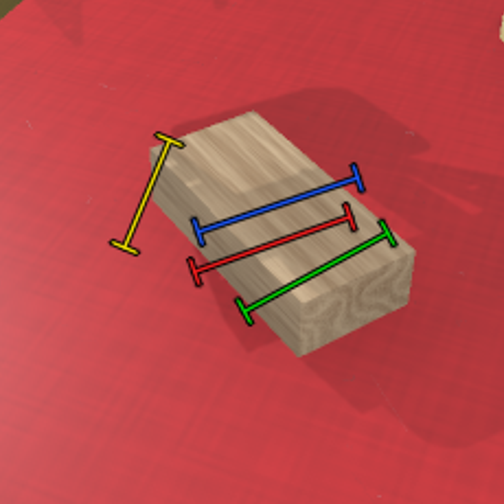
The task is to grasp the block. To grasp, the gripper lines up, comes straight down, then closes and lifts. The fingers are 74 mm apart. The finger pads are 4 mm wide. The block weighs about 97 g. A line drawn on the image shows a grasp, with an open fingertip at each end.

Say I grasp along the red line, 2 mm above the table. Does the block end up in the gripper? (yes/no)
yes
